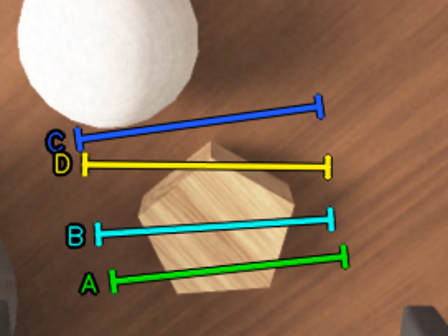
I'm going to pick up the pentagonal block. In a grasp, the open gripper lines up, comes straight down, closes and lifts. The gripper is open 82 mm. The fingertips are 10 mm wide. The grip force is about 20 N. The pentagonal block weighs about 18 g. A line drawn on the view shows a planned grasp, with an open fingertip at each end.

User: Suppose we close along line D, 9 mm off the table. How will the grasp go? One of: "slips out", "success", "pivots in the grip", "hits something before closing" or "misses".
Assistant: slips out
